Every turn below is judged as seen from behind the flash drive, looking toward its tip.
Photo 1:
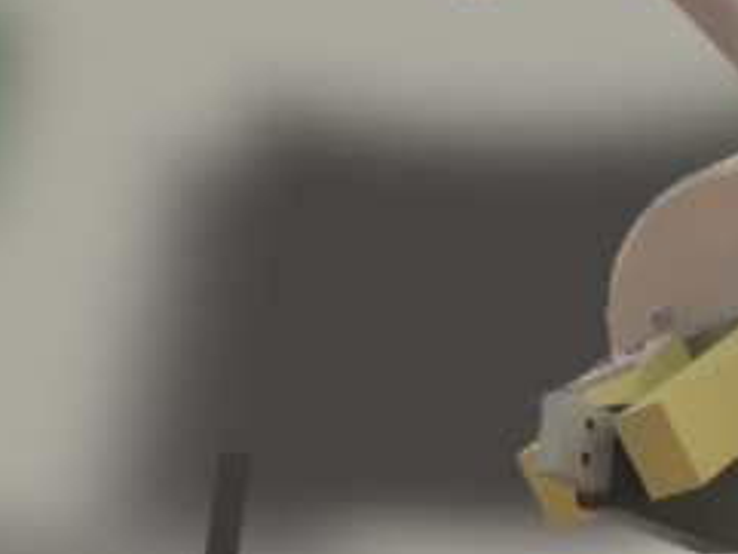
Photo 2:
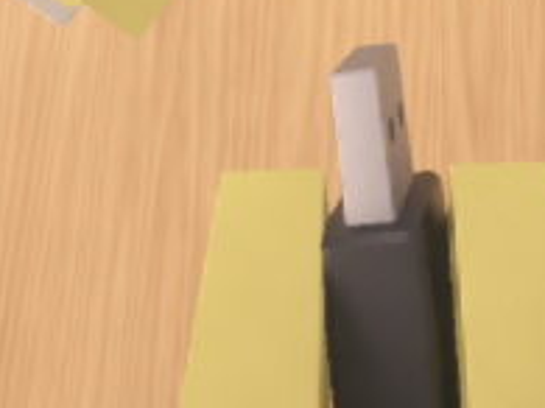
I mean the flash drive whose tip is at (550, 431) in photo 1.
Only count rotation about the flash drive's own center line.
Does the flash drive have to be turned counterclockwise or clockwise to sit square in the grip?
Clockwise
